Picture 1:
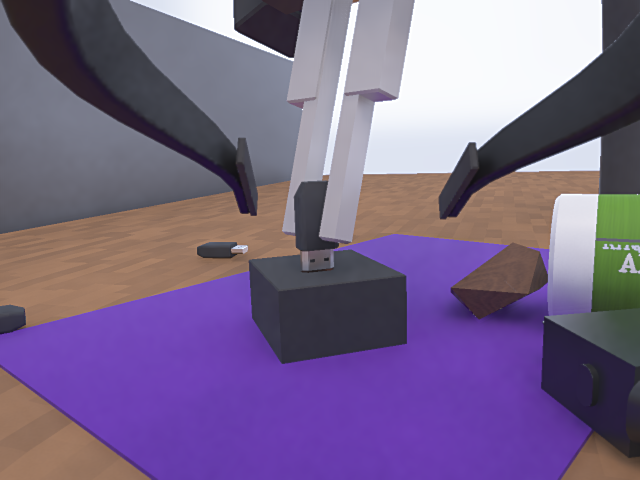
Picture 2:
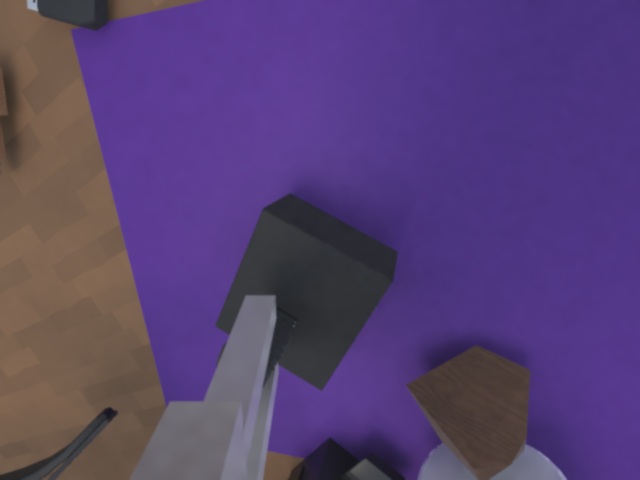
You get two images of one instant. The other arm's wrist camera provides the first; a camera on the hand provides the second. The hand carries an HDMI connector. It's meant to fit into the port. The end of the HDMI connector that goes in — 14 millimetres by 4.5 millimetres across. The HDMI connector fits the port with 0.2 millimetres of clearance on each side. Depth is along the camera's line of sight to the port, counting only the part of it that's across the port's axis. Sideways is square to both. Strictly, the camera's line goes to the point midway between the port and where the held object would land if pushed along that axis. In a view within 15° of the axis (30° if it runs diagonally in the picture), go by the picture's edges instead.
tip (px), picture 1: [318, 268]
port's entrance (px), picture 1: [317, 270]
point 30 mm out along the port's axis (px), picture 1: [315, 200]
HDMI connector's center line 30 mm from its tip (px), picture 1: [315, 198]
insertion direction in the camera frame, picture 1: [0.03, 0.98, 0.17]
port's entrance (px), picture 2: [280, 314]
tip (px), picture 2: [279, 315]
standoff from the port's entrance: 1 mm
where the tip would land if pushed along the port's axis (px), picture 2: [280, 314]
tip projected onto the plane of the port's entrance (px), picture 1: [318, 270]
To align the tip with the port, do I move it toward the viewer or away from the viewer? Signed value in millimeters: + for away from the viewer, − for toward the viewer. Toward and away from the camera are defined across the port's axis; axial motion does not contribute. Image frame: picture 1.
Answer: 0
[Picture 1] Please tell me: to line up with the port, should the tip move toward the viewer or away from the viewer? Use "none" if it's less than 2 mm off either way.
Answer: none
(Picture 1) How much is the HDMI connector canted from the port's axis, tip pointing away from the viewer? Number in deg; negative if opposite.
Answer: 0
